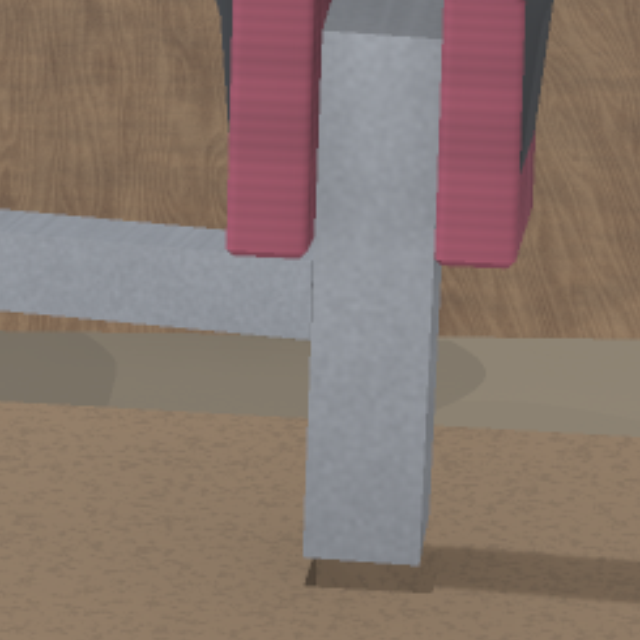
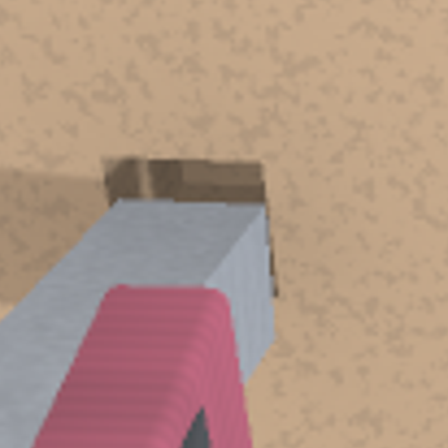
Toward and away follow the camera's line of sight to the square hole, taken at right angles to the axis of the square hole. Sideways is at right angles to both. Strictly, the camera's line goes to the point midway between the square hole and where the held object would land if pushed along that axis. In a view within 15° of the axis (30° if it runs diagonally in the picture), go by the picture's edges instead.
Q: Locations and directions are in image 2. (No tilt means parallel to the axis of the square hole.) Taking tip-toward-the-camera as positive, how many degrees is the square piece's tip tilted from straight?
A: -7 degrees

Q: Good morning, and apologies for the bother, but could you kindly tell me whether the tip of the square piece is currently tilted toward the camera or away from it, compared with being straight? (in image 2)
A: Away

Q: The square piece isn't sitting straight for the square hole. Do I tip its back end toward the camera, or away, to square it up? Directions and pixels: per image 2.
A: Away

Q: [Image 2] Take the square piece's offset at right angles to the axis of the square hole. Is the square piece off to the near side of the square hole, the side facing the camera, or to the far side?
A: far

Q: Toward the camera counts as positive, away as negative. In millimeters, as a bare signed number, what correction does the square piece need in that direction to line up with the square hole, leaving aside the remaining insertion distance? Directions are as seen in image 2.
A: 1.2

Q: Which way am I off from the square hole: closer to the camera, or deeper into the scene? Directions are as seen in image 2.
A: Deeper into the scene.

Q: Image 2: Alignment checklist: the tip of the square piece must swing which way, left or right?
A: left

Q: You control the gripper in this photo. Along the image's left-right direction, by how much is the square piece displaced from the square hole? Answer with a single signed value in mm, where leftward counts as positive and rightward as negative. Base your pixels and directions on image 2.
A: -1.7 mm
